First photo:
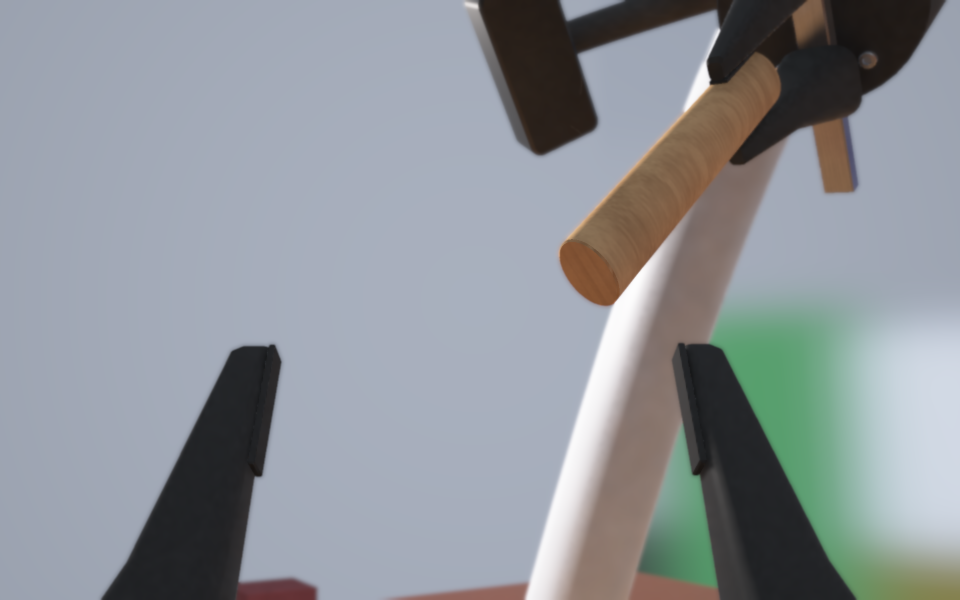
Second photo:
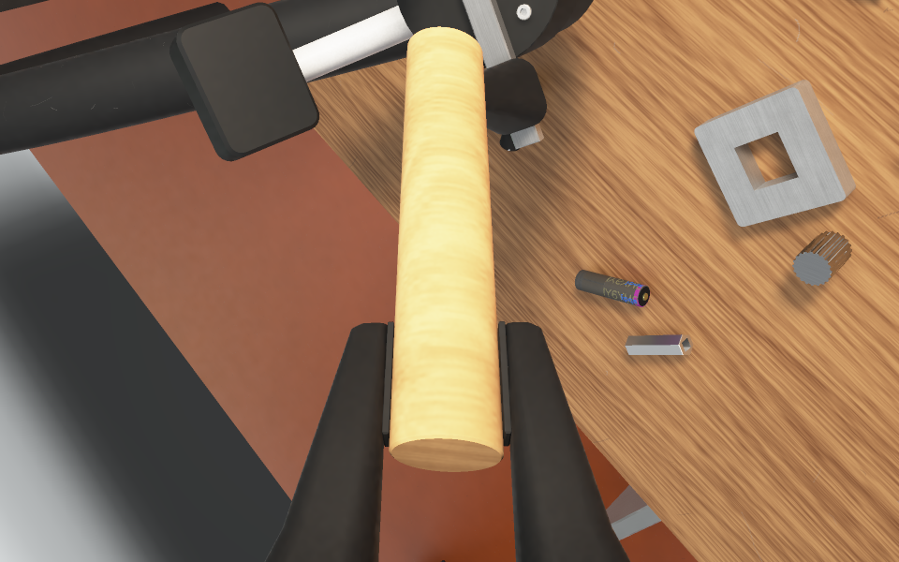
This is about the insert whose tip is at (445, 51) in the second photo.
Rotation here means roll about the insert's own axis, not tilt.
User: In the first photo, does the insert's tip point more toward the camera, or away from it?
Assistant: toward

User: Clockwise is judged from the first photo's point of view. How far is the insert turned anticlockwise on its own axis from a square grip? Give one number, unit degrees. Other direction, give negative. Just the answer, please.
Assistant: 15

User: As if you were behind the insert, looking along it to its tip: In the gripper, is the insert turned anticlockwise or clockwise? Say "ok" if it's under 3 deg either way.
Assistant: clockwise

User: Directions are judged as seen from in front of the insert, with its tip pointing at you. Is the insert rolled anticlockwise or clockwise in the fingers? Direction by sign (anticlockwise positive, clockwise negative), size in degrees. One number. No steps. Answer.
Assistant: 15
